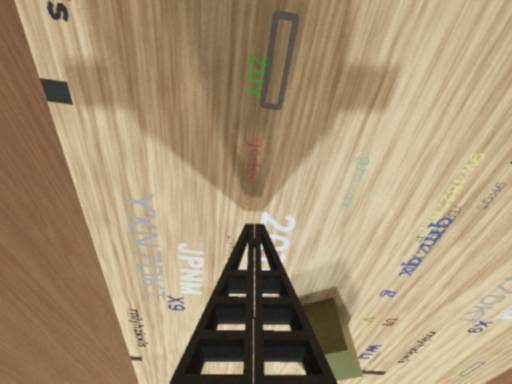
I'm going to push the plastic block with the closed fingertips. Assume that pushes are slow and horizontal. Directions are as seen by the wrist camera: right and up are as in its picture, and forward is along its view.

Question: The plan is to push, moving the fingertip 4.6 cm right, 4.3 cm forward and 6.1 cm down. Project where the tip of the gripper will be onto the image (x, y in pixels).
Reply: (336, 327)

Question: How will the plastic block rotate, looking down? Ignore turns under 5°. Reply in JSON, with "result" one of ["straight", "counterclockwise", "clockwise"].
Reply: {"result": "clockwise"}

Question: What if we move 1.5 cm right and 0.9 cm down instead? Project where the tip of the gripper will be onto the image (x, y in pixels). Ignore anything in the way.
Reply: (293, 251)

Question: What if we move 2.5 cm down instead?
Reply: (254, 292)
